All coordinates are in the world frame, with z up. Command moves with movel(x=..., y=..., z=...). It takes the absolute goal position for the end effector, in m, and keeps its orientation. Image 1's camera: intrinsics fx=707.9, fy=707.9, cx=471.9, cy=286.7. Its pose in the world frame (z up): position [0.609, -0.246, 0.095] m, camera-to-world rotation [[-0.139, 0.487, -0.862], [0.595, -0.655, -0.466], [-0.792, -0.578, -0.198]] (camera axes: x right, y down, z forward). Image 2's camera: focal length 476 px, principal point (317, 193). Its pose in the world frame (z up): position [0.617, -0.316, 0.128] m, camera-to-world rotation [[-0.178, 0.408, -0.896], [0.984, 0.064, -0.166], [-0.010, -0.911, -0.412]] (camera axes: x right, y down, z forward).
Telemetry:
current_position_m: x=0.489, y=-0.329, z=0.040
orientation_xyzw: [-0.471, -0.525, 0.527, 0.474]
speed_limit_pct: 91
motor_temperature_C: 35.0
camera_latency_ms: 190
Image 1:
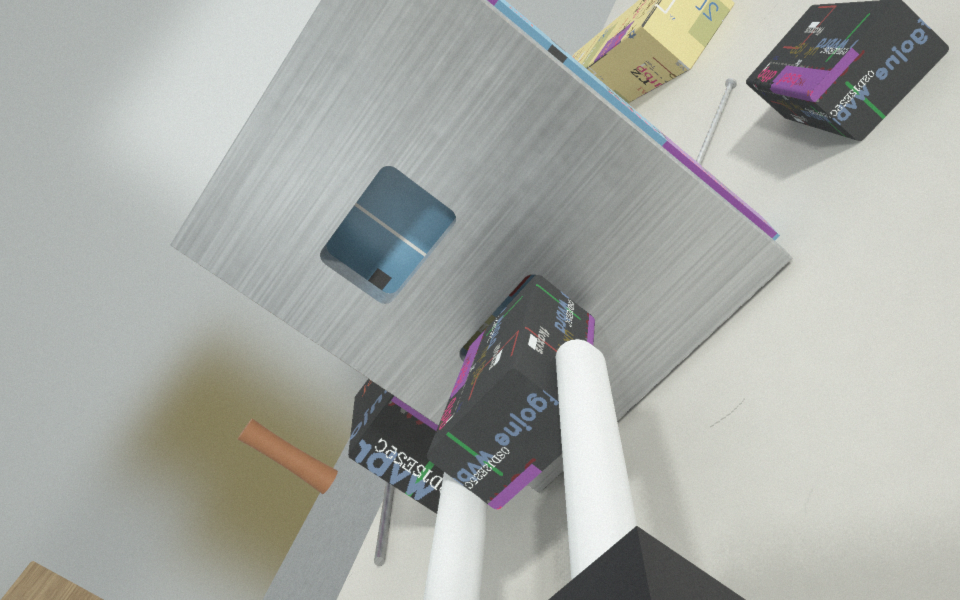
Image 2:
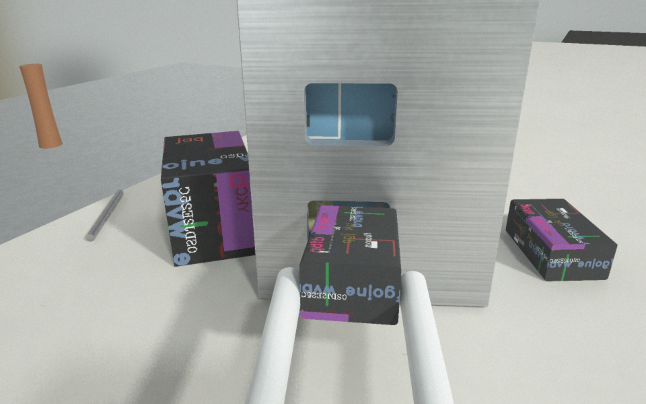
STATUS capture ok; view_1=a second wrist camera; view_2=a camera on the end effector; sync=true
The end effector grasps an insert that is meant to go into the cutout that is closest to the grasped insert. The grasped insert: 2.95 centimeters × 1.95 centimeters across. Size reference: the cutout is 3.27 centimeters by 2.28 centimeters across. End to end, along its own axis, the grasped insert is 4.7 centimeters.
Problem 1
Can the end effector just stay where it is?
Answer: movel(x=0.489, y=-0.329, z=0.040)
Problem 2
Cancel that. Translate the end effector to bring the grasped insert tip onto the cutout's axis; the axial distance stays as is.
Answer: movel(x=0.489, y=-0.332, z=0.039)
